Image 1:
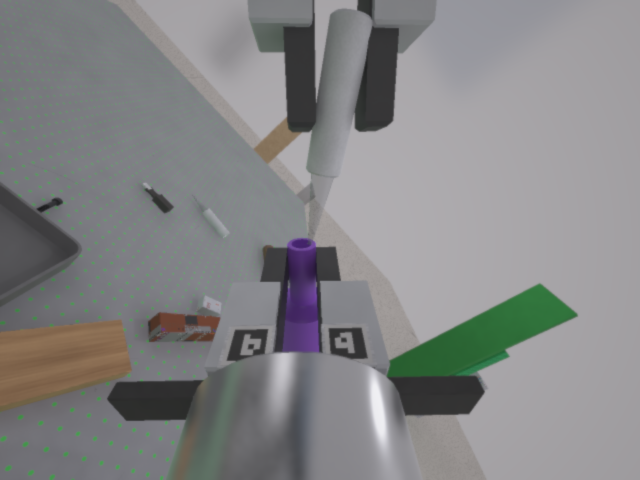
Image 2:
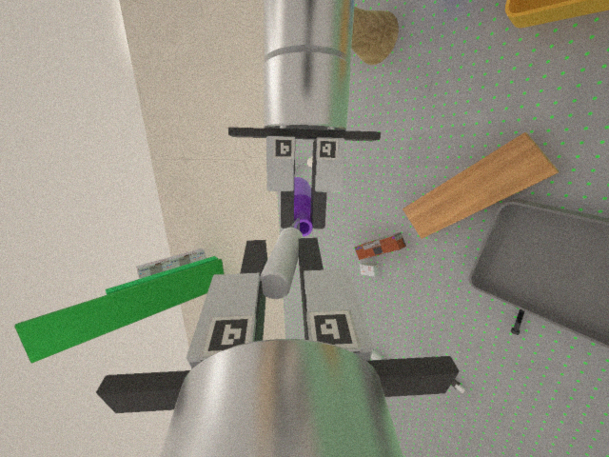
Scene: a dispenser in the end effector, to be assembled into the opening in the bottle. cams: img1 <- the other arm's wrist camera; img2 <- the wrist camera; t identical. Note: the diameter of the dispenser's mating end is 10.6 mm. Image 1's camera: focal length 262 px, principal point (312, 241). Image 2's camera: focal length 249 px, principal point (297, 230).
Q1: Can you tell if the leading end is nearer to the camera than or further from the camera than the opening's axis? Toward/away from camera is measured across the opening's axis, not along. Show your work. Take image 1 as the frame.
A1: Image 1: leading end at (309, 244), opening at (301, 243)
Image 2: leading end at (298, 219), opening at (303, 228)
Let g be the gap along the axis, d the offset away from image 1's camera, and s the offset to the right in image 1
s ≈ 4.3 mm
In image 1 it looks -0.3 mm out along the axis: 0.89 g + 0.45 d - 0.01 s = -0.3
In image 2 it looks -7.8 mm out along the axis: 0.39 g + 0.91 d - 0.16 s = -7.8
Solving: g = 4.7 mm, d = -9.8 mm
=> Nearer
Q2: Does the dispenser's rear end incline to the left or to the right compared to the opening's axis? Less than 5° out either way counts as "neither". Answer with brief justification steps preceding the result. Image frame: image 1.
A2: Leading end at (309, 244)
50 mm back along its center line: (329, 138)
If it were straight, that would be at (308, 136)
The difference has a component of 21.0 px to the right
At about 2.39 px/mm, that's 21.0 / 2.39 = 8.8 mm
Its rear end leans asin(8.8 / 50) = 10° that way, so its leading end points to the left
=> Right
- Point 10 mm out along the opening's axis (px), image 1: (301, 226)
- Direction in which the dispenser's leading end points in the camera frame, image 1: [-0.17, 0.89, 0.43]
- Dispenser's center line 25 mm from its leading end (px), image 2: (293, 231)
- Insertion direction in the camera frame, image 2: [-0.04, -0.39, 0.92]
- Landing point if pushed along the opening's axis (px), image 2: (298, 217)
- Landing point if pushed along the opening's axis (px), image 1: (309, 252)
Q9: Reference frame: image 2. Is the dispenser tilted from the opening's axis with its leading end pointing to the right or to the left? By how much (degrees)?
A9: Right, 10°
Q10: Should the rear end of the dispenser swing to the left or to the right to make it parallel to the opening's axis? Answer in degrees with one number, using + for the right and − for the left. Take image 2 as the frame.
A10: 10
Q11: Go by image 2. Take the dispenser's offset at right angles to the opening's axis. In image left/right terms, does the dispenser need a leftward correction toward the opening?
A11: No
